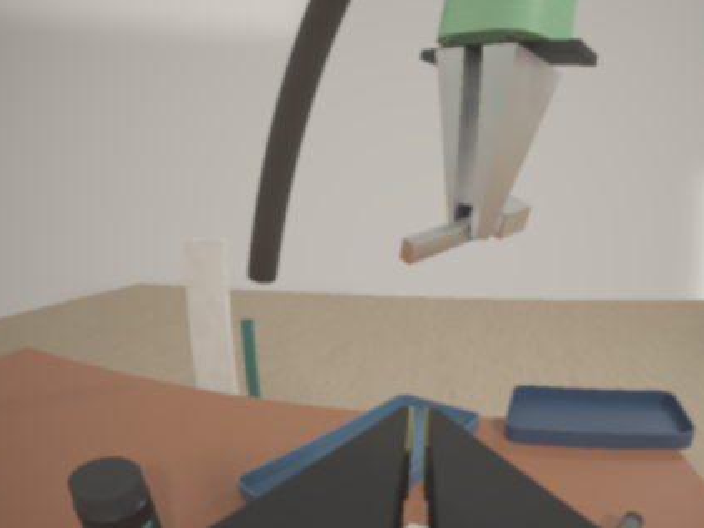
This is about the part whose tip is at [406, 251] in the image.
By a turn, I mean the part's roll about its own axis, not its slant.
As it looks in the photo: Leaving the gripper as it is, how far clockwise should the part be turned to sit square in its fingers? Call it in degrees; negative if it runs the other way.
-16
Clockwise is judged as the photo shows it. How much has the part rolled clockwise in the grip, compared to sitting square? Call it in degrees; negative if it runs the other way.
16
